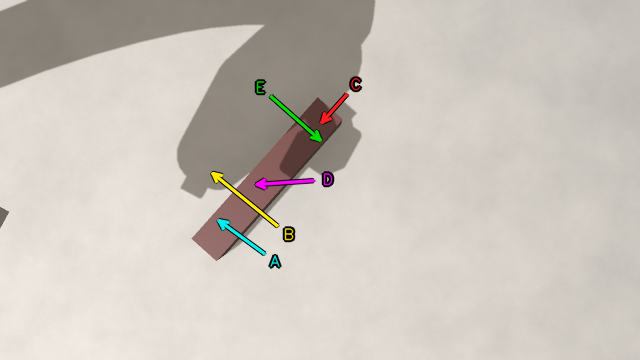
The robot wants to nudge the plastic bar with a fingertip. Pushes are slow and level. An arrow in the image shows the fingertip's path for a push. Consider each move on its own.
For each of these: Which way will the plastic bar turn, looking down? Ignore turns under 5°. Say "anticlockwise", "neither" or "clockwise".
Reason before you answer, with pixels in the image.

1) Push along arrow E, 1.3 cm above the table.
Center of mass: [269, 179]
Path: [271, 96] to [319, 139]
Looking along the push, its line passes 4.9 cm left of the center of mass.
Pushing on the left turns it clockwise.
Answer: clockwise

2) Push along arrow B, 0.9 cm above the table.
Center of mass: [269, 179]
Path: [277, 225] to [213, 173]
Looking along the push, its line passes 2.5 cm left of the center of mass.
Pushing on the left turns it clockwise.
Answer: clockwise

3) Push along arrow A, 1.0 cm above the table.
Center of mass: [269, 179]
Path: [264, 253] to [219, 220]
Looking along the push, its line passes 5.0 cm left of the center of mass.
Pushing on the left turns it clockwise.
Answer: clockwise
